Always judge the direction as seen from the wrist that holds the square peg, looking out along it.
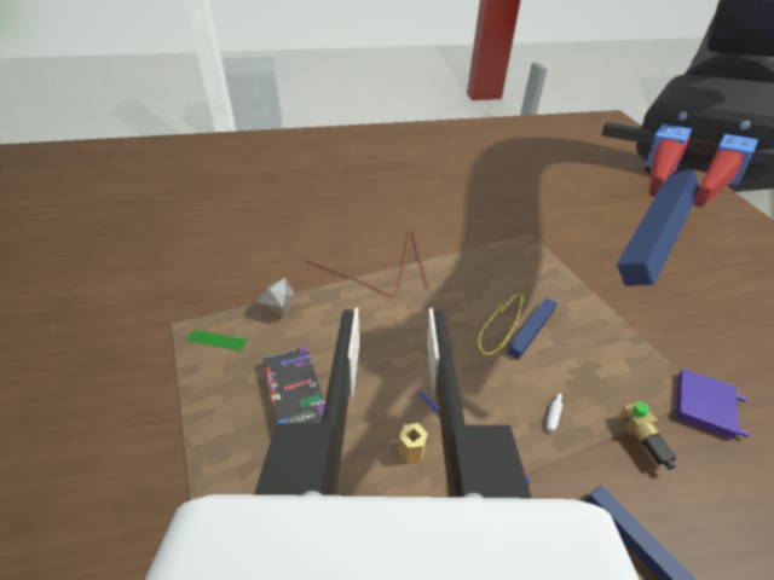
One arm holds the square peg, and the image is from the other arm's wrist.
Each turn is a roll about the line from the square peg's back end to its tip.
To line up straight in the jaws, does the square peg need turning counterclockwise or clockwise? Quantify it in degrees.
counterclockwise, 29°
